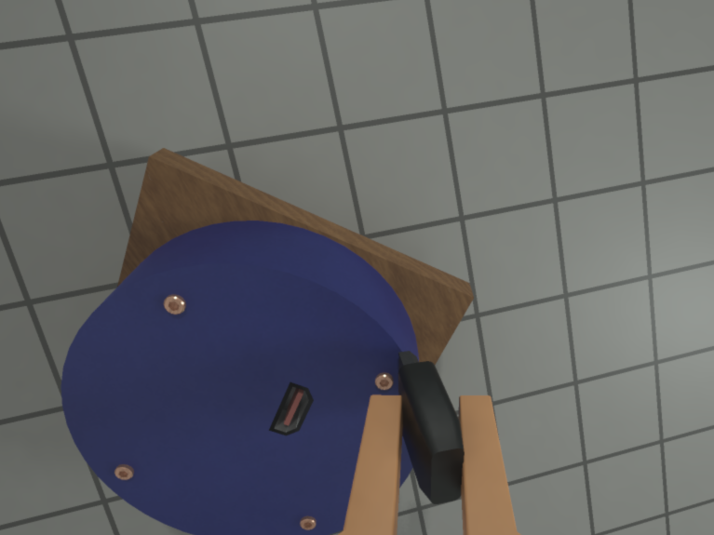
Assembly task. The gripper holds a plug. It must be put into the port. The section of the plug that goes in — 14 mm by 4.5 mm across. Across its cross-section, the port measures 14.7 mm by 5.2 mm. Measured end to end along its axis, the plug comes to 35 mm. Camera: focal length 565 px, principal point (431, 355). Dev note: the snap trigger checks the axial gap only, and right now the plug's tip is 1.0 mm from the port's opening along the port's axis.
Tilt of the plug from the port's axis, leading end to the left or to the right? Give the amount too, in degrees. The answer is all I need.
12° left
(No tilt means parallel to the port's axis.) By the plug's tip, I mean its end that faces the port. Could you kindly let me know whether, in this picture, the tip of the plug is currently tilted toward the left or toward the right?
The tip is tilted toward the left.
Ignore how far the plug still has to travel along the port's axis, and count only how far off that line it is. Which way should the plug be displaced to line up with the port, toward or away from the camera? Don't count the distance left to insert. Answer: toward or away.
away
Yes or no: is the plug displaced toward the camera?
Yes
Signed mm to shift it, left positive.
28.0 mm
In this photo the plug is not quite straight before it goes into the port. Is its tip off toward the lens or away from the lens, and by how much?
Toward the lens, 4°
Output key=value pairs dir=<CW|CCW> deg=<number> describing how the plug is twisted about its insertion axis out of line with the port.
dir=CCW deg=27
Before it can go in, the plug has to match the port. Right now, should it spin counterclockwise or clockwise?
clockwise
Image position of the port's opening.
(292, 411)
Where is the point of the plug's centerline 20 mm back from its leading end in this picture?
(428, 426)
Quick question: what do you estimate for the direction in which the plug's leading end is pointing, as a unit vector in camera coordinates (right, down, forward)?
[-0.26, -0.58, 0.77]
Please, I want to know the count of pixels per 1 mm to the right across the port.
3.9
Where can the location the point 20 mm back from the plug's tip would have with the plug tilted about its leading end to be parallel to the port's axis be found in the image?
(410, 421)
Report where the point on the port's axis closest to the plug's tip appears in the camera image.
(292, 413)
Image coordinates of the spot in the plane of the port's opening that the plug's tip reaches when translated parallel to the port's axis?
(407, 370)
